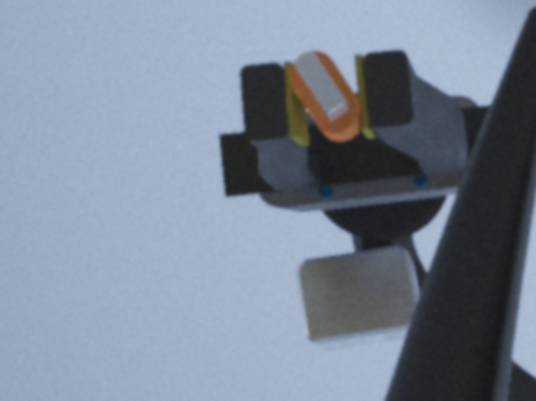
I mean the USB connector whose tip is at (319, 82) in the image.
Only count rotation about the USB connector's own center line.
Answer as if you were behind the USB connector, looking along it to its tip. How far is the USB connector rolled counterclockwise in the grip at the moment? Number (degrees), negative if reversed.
-29
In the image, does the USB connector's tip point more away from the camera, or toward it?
Toward
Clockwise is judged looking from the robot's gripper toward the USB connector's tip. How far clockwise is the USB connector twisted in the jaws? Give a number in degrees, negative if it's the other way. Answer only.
29
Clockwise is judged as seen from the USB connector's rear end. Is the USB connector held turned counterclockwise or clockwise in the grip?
Clockwise
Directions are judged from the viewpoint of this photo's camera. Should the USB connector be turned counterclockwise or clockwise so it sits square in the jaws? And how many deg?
29 deg clockwise
